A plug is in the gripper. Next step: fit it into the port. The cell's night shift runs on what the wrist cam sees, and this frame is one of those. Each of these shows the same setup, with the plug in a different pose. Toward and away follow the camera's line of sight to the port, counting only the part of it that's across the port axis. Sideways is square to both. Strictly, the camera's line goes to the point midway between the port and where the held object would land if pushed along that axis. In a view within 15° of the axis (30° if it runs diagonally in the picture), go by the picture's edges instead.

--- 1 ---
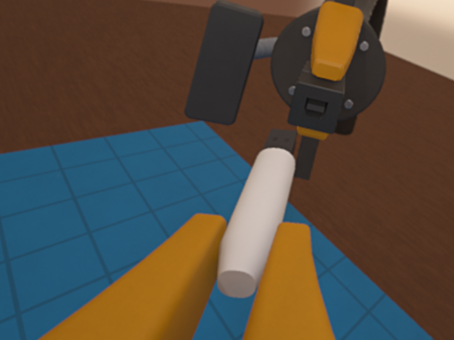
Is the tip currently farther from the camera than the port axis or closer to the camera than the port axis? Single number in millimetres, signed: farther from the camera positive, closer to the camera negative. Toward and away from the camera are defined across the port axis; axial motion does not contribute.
4.1

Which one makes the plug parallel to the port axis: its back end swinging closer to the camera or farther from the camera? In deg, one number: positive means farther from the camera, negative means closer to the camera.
-4
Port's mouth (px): (315, 108)

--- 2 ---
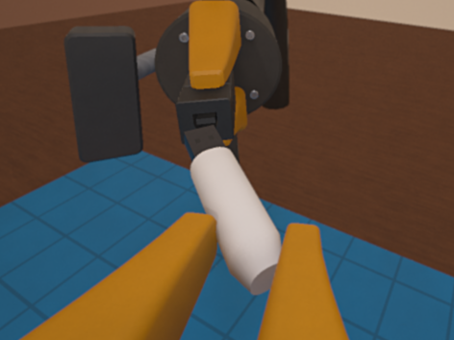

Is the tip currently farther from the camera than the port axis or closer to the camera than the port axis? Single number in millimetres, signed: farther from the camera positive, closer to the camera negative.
-9.0

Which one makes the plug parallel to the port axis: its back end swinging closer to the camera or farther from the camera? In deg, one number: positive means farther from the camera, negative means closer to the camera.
0
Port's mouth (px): (205, 122)

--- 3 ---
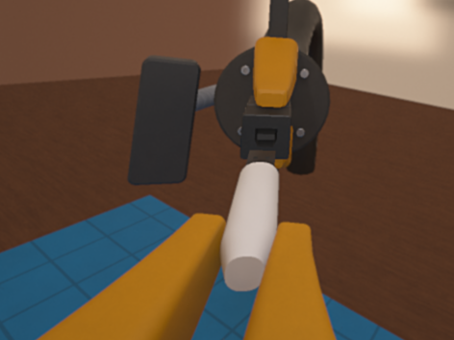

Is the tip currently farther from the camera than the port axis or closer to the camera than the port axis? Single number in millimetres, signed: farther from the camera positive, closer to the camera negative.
0.0

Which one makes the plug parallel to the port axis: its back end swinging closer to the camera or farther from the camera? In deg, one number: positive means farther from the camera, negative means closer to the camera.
0
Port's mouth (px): (265, 137)

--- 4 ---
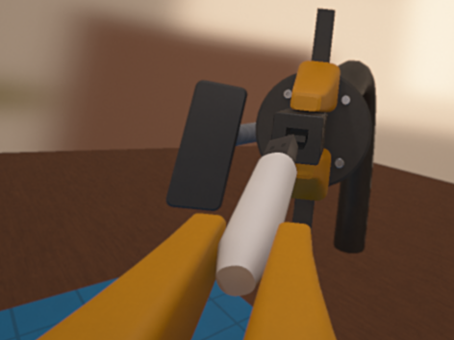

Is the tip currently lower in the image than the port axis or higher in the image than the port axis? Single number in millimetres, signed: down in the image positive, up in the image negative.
0.5

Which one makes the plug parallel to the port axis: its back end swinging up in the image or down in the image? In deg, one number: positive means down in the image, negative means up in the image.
-21
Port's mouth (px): (296, 138)

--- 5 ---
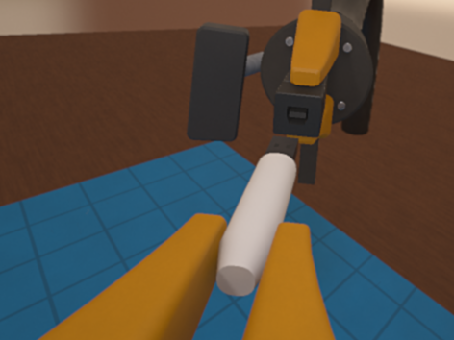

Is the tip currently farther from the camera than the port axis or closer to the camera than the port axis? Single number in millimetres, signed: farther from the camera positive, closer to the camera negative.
0.0

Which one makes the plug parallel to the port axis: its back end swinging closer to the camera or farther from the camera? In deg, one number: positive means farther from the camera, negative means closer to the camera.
0
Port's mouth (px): (297, 115)

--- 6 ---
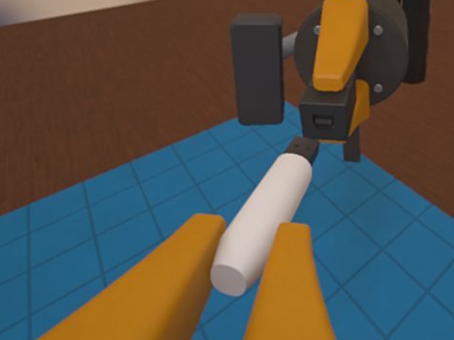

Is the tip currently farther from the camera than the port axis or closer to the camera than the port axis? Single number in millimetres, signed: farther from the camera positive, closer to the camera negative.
-7.3

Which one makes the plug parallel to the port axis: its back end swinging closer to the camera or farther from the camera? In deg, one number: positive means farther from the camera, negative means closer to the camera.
9
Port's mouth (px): (323, 122)
